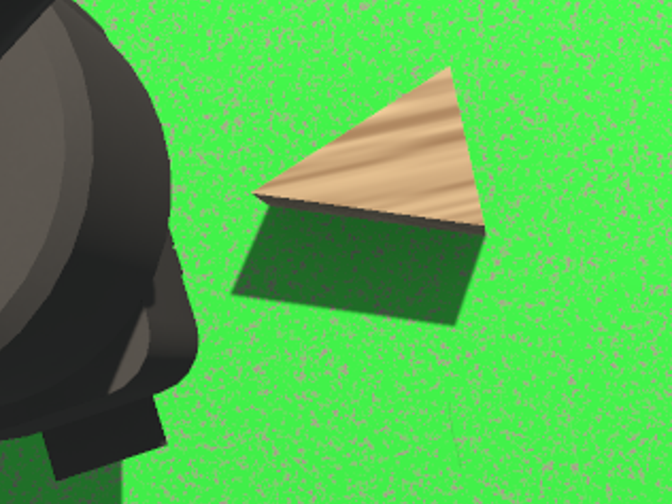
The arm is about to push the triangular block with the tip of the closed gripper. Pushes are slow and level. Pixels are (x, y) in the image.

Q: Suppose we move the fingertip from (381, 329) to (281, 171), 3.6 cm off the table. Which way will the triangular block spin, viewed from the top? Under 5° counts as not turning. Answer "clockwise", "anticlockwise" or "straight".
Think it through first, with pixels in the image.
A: In the image, it goes mostly up.
The center of mass is at (399, 169). Projected to the push's height, it's at (396, 162).
The push's line passes left of the center of mass.
Pushing up, left of the center of mass, turns it clockwise.
Answer: clockwise
